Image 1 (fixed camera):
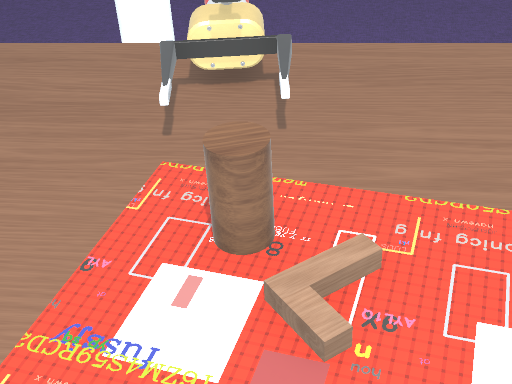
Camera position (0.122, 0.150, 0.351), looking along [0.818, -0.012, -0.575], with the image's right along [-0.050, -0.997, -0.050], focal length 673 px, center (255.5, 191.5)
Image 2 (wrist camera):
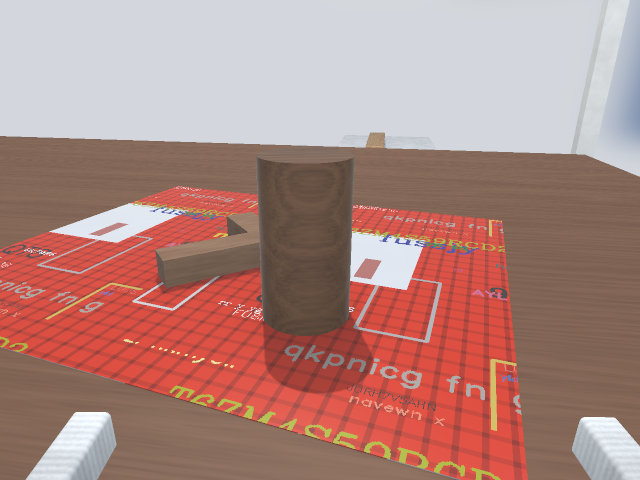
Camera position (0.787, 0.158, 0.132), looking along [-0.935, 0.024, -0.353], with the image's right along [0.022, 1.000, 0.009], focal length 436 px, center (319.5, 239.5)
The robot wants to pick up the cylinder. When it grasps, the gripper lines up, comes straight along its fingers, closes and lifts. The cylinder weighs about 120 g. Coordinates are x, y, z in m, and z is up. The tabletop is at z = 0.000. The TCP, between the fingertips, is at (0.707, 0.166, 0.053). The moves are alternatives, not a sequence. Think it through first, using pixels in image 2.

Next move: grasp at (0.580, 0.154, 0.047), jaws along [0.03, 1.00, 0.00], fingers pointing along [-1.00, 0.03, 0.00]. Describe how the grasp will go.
Open fingertips: (195, 251) and (407, 253)
Their height above the table: 0.047 m
Way in: clear.
The fingers overlap it by 0.005 m from their tips.
They meet a corner or a slope.
That's too steep for friction to hold.
Answer: It slips out as the fingers close.

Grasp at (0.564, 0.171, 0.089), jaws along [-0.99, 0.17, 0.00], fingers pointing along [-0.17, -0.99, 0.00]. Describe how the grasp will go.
Open fingertips: (321, 189) and (345, 147)
Their height above the table: 0.089 m
Way in: clear.
The fingers overlap it by 0.009 m from their tips.
They meet a corner or a slope.
That's too steep for friction to hold.
Answer: It slips out as the fingers close.
